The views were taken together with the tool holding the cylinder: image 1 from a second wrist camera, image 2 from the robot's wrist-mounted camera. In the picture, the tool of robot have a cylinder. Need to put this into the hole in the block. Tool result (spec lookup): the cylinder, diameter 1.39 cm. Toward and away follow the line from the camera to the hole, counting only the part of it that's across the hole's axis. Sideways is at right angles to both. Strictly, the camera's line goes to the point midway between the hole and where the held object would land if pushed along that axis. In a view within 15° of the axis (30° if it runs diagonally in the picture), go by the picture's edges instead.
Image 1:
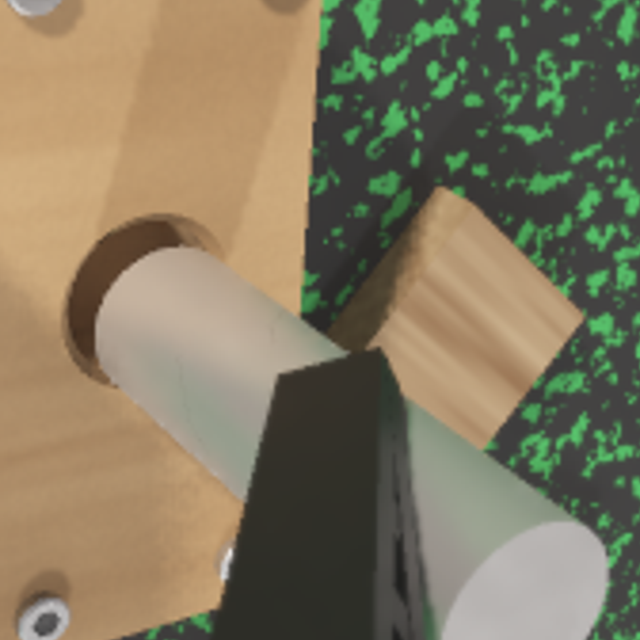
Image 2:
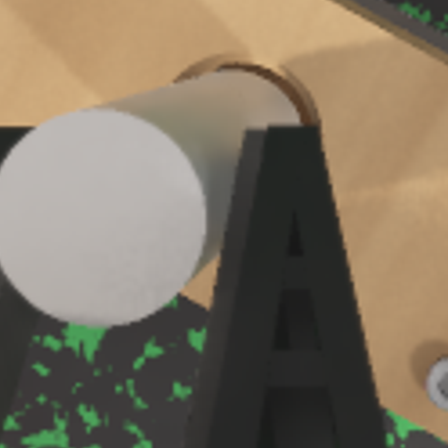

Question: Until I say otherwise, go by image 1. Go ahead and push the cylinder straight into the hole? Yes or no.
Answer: Yes. It's lined up and straight, so push it straight in.
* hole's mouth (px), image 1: (148, 303)
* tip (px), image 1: (167, 322)
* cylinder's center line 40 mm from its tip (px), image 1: (445, 549)
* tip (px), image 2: (231, 143)
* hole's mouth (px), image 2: (237, 137)
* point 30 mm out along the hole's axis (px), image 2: (171, 173)
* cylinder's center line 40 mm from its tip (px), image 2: (130, 199)
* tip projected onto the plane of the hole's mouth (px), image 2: (238, 139)
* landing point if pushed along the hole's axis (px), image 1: (147, 305)
